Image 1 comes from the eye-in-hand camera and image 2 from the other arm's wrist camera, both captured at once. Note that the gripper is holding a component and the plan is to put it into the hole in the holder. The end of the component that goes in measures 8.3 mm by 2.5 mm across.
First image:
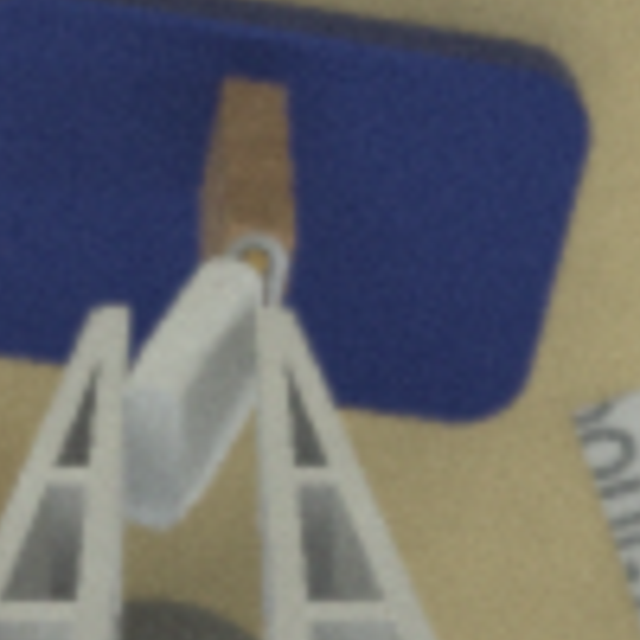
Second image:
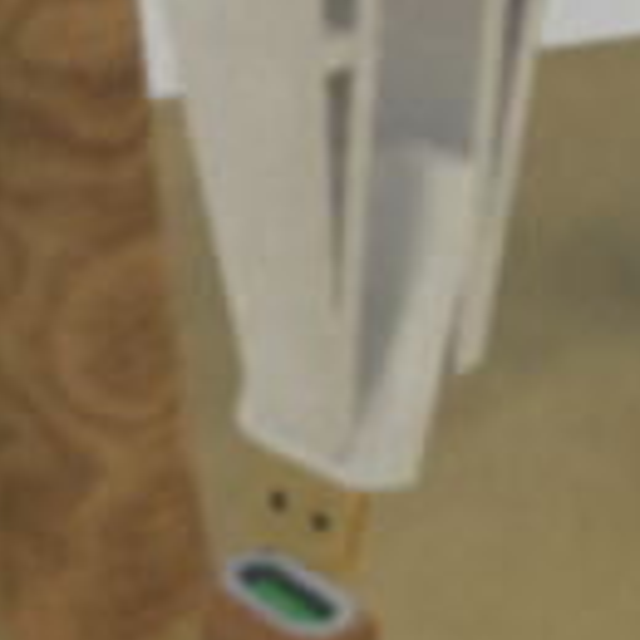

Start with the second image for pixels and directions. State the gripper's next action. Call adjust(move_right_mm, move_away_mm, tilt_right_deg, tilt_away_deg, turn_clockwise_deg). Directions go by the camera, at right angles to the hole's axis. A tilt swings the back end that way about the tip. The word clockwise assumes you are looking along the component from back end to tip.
adjust(-1.1, 1.6, -14, -10, 10)
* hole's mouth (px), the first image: [249, 292]
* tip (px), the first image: [254, 294]
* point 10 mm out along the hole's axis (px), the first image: [251, 352]
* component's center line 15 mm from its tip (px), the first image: [202, 376]
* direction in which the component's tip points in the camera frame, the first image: [0.29, -0.33, 0.90]
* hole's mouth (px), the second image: [286, 593]
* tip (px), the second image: [301, 556]
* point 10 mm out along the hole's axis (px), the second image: [280, 461]
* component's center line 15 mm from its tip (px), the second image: [349, 337]
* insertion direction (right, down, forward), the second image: [0.06, 0.83, 0.56]
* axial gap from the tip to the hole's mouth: 3.8 mm
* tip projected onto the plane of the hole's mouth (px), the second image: [303, 605]
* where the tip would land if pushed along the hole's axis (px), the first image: [253, 273]
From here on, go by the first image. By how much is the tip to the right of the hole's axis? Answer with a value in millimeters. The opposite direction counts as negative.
+0.5
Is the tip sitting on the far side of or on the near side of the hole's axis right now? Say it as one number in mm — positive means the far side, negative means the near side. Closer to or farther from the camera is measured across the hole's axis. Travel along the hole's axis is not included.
-1.8
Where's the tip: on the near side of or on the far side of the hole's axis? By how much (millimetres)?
1.8 mm to the near side
